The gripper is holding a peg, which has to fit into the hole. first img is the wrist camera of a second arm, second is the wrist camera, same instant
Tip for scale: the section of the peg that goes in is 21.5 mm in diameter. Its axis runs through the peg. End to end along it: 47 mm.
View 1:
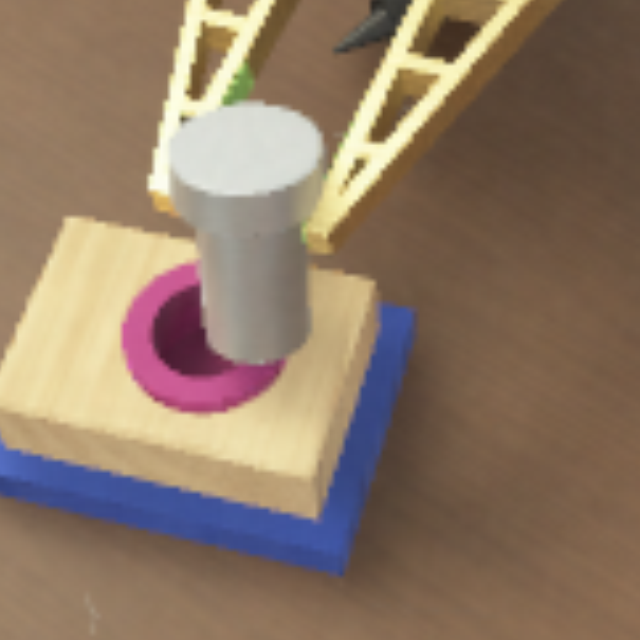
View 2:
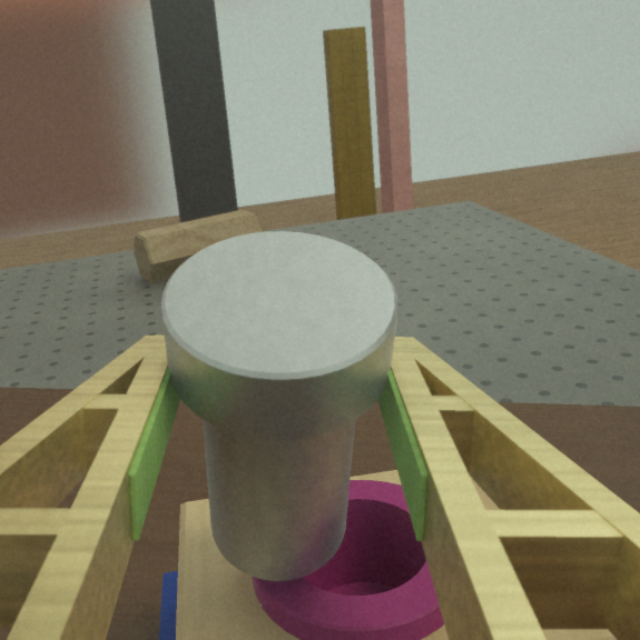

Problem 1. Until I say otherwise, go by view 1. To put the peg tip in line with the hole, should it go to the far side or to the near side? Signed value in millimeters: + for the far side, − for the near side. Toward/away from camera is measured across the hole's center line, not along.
7.1
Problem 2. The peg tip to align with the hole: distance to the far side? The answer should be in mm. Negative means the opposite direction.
7.1
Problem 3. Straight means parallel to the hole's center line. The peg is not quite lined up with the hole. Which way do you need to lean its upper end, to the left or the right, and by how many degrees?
To the left, 6°
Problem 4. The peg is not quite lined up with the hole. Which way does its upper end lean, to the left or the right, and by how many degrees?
To the right, 6°
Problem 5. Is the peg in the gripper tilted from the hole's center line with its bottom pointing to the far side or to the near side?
Near side
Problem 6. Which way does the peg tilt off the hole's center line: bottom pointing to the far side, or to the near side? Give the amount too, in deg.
Near side, 18°
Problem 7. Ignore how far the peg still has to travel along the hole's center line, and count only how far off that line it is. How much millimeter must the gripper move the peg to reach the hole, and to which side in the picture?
10.3 mm to the left
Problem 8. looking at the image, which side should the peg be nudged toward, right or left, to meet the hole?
left
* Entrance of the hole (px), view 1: [206, 329]
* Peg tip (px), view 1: [259, 335]
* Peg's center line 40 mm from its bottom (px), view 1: [247, 176]
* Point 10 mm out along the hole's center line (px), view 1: [199, 304]
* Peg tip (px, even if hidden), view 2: [278, 524]
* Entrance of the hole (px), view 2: [357, 542]
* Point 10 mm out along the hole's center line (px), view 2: [353, 489]
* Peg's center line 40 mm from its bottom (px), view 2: [279, 335]
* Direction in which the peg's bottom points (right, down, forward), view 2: [-0.01, 0.83, 0.55]
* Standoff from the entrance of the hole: 4.8 mm
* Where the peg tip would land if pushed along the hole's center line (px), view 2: [281, 550]
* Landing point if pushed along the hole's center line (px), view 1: [261, 346]
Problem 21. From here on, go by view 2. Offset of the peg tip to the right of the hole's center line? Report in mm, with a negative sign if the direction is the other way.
-12.5
